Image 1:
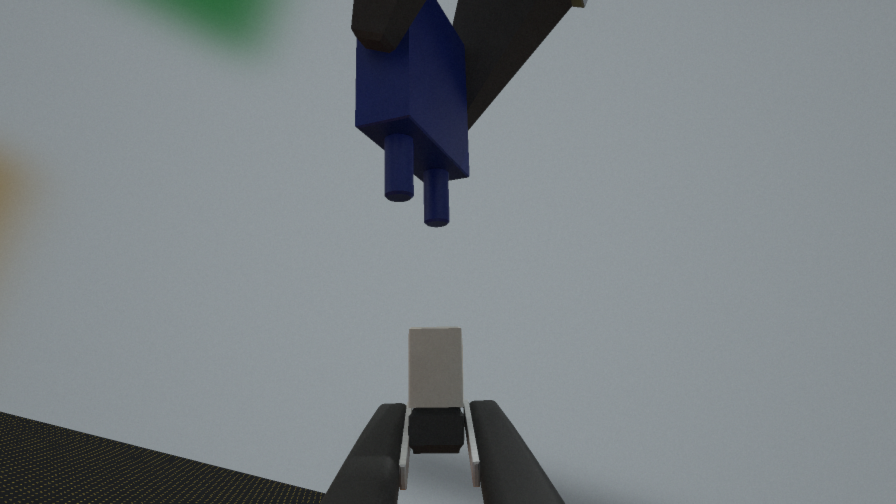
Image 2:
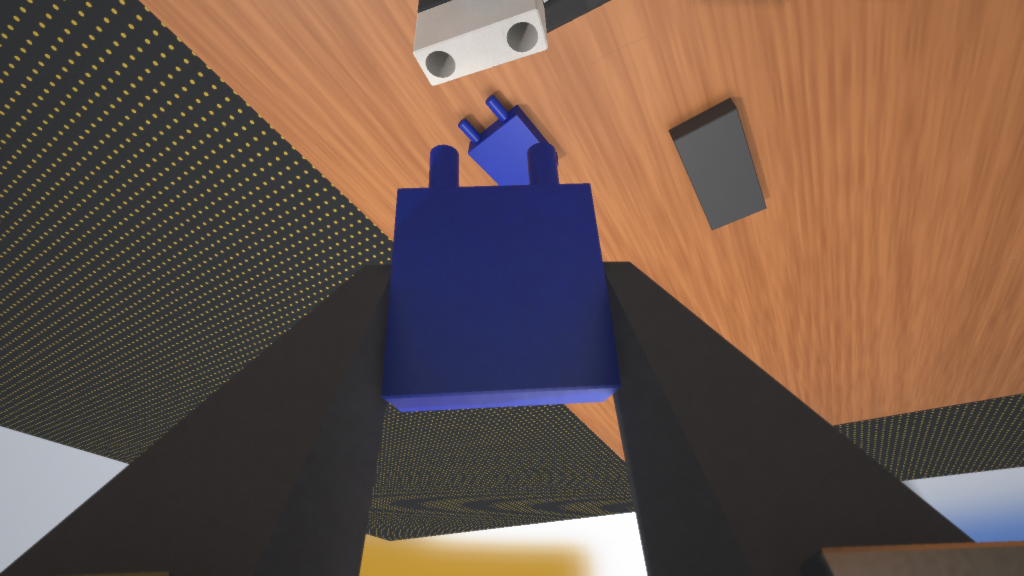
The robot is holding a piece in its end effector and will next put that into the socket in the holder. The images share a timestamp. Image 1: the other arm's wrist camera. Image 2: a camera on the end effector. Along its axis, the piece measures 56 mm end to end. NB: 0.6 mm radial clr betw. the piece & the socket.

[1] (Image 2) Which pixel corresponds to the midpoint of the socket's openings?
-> [480, 51]

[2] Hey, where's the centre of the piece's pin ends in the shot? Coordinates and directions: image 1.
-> [419, 212]

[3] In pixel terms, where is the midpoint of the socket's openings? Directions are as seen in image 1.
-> [438, 336]

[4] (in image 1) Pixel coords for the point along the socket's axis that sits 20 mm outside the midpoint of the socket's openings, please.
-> [438, 251]

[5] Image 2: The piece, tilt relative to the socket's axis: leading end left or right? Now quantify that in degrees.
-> 1 degree left

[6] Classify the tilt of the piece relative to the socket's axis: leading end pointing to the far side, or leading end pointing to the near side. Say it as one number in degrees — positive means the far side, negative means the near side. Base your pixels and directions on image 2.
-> 0

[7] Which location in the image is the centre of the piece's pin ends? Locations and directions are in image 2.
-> [492, 152]

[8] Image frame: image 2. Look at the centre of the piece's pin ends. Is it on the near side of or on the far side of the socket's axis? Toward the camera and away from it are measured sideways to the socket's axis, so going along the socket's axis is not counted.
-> Far side

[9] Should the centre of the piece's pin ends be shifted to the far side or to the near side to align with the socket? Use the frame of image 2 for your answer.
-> Near side

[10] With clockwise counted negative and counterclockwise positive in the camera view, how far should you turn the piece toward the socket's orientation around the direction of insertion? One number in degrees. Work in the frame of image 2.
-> +19°

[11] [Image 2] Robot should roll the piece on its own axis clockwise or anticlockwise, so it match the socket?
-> anticlockwise

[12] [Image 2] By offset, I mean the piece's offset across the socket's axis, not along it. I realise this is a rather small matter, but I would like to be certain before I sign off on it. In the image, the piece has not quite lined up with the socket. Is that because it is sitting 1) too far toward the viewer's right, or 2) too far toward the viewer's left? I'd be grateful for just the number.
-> 1

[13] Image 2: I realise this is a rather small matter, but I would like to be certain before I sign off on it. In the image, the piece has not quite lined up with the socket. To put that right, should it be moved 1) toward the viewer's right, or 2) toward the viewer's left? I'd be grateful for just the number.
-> 2

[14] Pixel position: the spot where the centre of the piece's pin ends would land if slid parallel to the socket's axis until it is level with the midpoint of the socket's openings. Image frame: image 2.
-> [492, 64]

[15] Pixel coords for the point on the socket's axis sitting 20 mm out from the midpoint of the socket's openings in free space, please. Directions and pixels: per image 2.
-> [480, 109]

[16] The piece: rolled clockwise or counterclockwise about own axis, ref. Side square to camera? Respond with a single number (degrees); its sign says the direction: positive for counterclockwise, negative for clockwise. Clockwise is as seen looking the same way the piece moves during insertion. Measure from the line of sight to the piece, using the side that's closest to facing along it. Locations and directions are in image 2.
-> -1

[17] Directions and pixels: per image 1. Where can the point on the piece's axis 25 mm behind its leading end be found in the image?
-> [417, 116]

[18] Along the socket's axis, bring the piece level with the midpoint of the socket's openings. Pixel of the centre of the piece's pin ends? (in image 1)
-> [419, 336]

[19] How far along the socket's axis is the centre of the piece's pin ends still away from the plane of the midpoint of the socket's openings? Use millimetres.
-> 29.4 mm

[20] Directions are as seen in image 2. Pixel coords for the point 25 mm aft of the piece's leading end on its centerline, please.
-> [496, 246]

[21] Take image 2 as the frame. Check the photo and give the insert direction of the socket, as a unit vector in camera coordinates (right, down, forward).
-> [-0.03, -0.90, 0.43]

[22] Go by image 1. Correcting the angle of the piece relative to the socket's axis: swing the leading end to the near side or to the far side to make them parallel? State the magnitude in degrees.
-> 1 degree to the near side

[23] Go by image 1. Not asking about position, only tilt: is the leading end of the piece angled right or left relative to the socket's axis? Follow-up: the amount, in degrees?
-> 1 degree right
